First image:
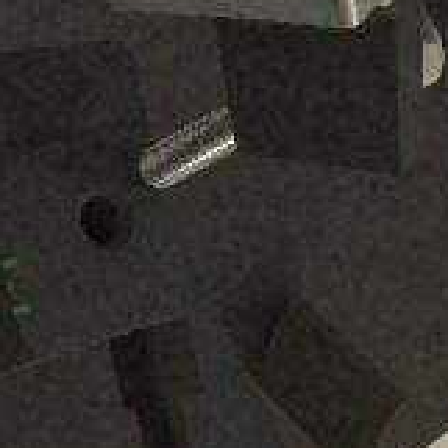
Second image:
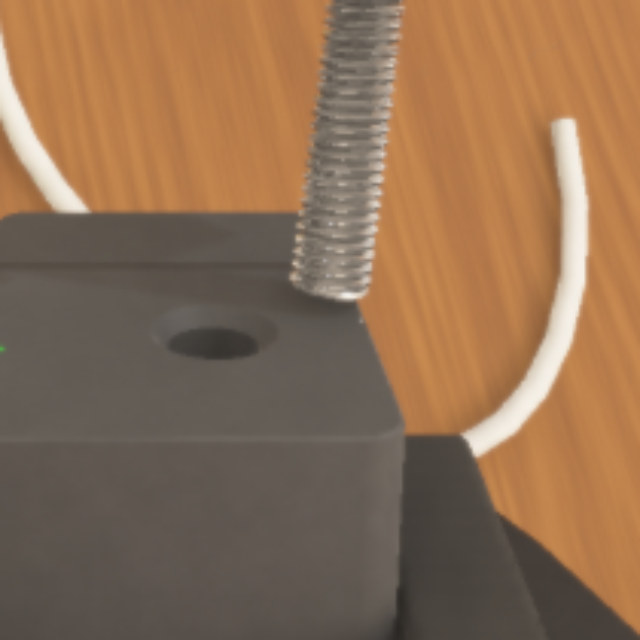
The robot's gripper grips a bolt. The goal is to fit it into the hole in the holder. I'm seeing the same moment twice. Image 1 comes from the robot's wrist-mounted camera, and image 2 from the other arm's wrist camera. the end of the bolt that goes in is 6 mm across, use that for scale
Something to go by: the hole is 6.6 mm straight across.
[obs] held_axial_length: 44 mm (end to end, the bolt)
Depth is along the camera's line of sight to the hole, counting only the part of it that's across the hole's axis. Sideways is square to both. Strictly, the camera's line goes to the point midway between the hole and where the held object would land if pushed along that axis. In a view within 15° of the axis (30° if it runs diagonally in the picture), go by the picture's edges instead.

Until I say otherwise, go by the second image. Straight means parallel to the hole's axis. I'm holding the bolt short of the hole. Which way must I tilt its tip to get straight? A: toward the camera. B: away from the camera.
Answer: B
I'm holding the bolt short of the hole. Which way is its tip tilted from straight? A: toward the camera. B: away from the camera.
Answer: A
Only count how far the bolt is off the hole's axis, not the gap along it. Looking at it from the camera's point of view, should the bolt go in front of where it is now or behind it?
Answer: front
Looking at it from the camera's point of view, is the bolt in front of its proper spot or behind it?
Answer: behind
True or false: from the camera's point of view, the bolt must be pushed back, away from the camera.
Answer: False
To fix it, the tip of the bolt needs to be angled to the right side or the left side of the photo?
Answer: It needs to be angled to the right side.
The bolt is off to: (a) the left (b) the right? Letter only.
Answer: b
